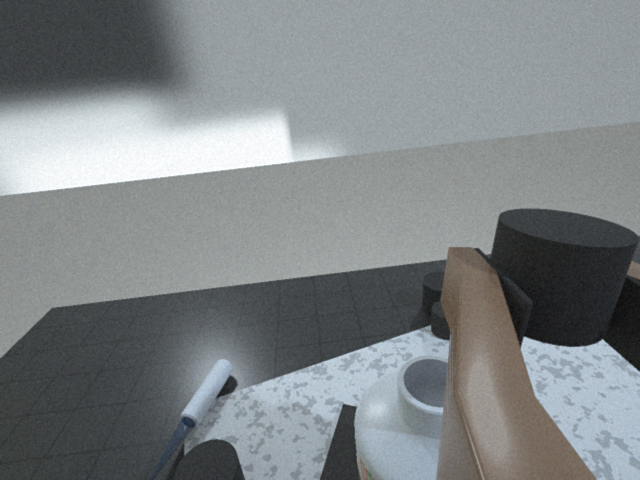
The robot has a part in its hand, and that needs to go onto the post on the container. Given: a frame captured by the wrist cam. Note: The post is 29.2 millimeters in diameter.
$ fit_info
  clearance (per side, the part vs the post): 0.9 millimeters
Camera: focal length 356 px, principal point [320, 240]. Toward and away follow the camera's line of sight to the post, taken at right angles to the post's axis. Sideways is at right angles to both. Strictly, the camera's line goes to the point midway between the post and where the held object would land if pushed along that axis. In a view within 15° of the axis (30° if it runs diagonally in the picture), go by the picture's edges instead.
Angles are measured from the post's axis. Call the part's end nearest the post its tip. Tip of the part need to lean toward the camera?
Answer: No
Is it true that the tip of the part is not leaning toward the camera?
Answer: No
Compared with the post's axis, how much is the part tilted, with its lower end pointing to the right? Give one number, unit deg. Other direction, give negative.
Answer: -4
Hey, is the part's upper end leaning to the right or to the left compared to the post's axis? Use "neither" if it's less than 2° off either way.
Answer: Right
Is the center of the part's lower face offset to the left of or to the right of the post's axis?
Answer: Right
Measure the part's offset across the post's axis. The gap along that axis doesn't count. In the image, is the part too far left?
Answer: No
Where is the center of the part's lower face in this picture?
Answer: [538, 313]
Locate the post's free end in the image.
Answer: [434, 381]
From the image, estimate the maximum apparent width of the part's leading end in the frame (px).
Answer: 127 px
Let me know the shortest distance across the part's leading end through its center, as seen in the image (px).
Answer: 49 px
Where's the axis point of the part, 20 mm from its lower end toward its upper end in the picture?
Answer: [554, 256]
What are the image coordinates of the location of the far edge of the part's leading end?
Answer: [535, 290]
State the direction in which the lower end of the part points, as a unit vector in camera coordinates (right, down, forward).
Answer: [-0.01, 0.93, 0.36]
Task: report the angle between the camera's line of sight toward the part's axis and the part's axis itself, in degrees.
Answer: 63°
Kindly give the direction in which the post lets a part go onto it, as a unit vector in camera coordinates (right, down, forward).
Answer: [0.10, 0.90, 0.43]
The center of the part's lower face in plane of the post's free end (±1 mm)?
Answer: No
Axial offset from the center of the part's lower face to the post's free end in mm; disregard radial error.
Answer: 36.8 mm
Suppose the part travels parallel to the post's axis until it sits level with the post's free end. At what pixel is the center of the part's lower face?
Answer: [522, 394]
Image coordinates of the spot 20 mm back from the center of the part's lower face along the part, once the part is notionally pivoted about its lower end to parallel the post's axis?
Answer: [549, 259]
